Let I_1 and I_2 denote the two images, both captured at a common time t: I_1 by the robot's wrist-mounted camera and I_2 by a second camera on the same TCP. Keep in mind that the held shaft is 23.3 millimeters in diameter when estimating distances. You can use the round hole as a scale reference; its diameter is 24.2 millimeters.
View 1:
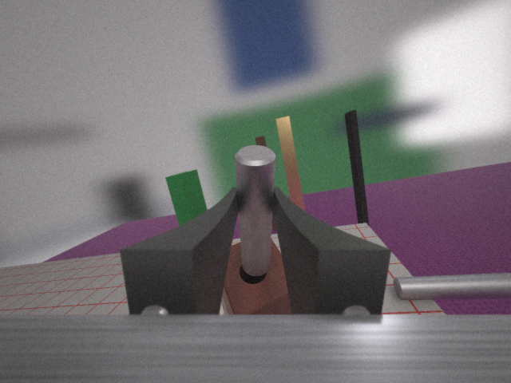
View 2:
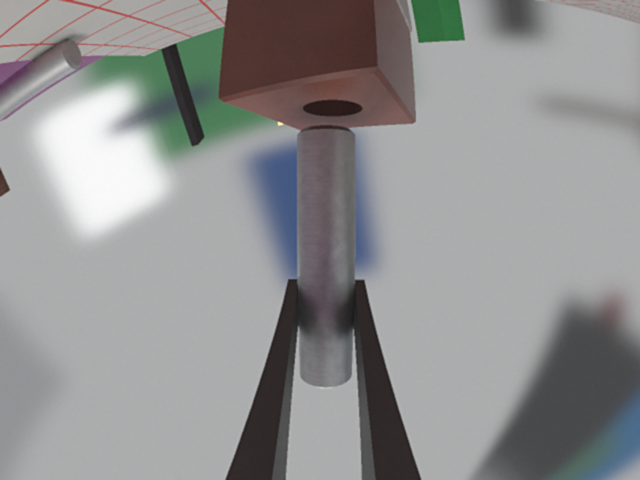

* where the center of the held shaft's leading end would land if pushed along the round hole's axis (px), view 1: (255, 271)
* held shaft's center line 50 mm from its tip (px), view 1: (255, 223)
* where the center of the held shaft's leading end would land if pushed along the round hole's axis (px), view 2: (326, 108)
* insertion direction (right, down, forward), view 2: [0.00, -0.99, -0.11]
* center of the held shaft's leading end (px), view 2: (326, 130)
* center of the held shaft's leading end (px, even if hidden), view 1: (255, 265)
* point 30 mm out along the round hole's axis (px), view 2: (332, 181)
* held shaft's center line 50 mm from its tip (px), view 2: (326, 255)
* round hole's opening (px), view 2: (332, 108)
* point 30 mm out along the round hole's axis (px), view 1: (252, 249)
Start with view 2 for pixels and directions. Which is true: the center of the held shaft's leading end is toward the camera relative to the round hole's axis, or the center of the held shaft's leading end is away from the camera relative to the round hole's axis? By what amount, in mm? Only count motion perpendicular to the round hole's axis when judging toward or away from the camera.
toward, 0.4 mm
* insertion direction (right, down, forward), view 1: [0.00, 0.80, 0.61]
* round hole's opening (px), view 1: (252, 271)
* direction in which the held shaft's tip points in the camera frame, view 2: [0.00, -0.99, -0.12]
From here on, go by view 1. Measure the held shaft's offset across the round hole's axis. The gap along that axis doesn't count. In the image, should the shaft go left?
Yes
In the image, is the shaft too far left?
No
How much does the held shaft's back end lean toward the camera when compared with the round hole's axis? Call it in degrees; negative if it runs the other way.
-1
